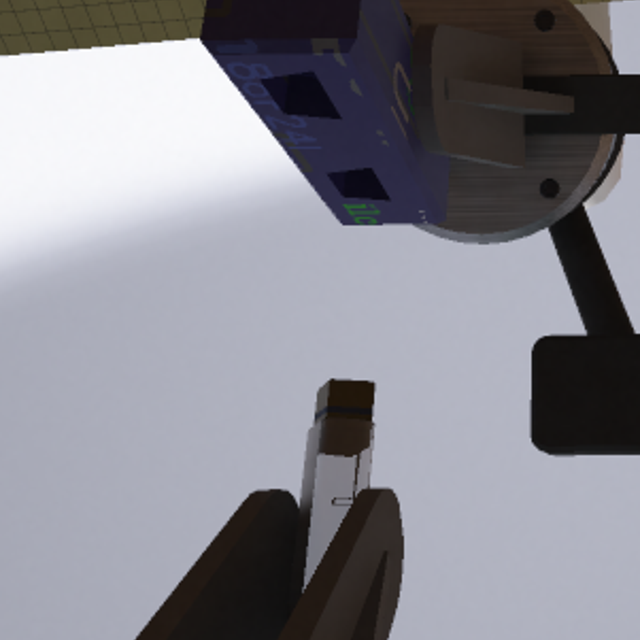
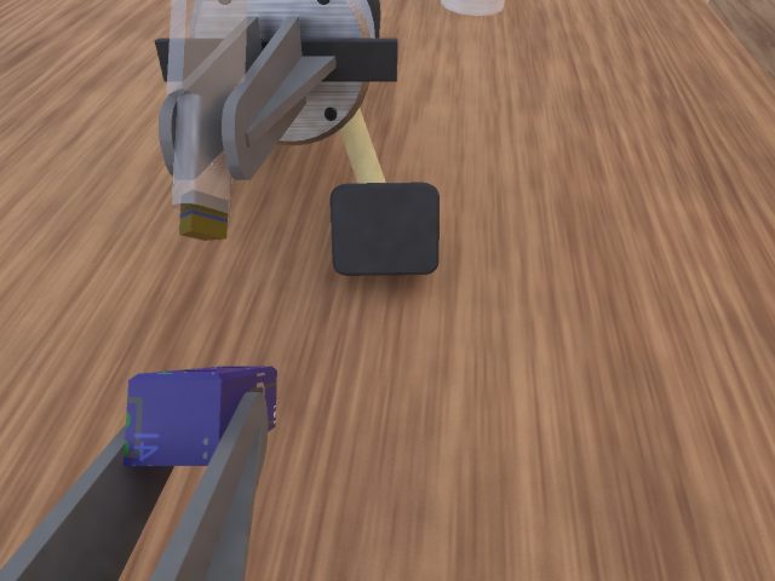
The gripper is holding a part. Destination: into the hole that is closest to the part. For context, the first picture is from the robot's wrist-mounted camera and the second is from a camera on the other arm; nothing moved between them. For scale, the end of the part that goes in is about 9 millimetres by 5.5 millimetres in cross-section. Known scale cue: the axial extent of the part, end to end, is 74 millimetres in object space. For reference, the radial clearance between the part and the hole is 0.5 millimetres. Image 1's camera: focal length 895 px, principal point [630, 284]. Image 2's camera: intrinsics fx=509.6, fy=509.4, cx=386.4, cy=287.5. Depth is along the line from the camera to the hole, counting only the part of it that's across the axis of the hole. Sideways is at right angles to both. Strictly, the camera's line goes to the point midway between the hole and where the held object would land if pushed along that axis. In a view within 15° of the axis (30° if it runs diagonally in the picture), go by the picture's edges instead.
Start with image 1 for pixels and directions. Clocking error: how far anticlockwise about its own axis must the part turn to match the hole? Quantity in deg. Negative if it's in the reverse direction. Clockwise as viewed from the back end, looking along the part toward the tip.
+32
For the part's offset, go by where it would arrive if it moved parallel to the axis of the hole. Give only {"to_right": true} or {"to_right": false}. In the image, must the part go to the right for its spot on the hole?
{"to_right": false}
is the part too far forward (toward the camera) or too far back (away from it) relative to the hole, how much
too far back, 3 mm
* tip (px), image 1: [345, 386]
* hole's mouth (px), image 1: [358, 185]
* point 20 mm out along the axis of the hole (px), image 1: [344, 322]
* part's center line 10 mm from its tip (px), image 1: [337, 462]
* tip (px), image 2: [200, 236]
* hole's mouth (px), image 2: [199, 370]
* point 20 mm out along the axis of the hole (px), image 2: [204, 275]
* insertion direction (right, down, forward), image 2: [0.00, 0.99, -0.12]
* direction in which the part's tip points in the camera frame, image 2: [0.00, 0.99, -0.12]
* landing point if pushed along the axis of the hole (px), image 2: [194, 371]
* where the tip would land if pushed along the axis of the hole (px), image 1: [364, 194]
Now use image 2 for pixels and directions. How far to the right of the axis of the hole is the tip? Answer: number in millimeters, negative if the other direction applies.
-1
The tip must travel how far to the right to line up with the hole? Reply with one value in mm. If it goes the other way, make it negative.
+1
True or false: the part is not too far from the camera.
True
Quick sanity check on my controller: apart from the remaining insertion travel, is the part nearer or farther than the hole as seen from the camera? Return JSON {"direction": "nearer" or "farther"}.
{"direction": "nearer"}
